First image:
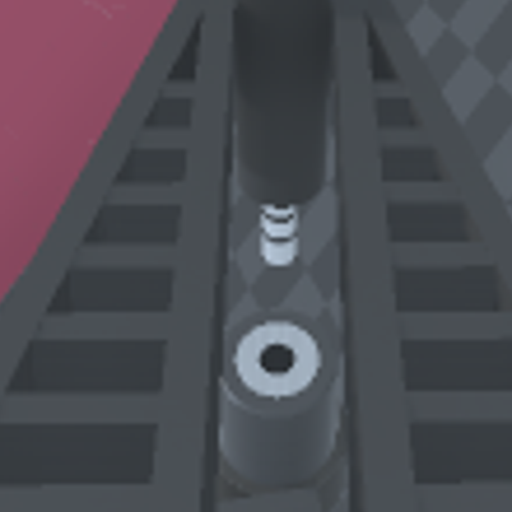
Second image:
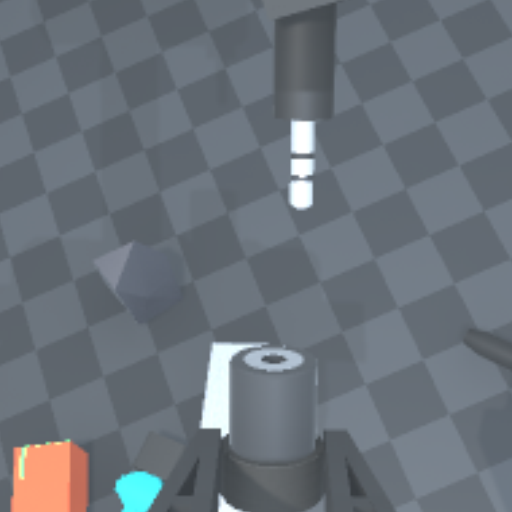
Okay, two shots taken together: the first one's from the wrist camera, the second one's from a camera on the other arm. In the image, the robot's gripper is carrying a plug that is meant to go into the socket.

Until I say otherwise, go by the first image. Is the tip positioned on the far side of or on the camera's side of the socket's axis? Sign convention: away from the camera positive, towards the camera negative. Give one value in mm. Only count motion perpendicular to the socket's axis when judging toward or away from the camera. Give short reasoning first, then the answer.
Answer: The first image: tip at [279, 254], socket at [277, 359]
The second image: tip at [301, 206], socket at [273, 359]
Let g be the gap along the axis, d the offset away from the first image's camera, and s the offset to the right in the first image
s ≈ 0.2 mm
In the first image it looks 10.5 mm out along the axis: 0.54 g + 0.84 d = 10.5
In the second image it looks 23.8 mm out along the axis: 0.93 g + 0.07 d + 0.35 s = 23.8
Solving: g = 25.8 mm, d = -4.1 mm
So: -4.1
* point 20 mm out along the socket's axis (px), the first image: [277, 255]
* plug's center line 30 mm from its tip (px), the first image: [283, 66]
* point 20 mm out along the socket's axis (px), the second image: [275, 240]
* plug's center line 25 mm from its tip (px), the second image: [304, 42]
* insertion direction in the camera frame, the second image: [-0.01, 0.96, 0.28]
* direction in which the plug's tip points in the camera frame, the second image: [-0.02, 0.96, 0.27]
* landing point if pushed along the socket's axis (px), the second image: [298, 360]
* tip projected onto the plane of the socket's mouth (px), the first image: [279, 390]
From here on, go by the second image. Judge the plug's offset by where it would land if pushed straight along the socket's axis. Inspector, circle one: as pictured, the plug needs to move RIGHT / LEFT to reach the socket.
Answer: Left
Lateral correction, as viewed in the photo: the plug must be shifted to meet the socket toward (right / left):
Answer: Left
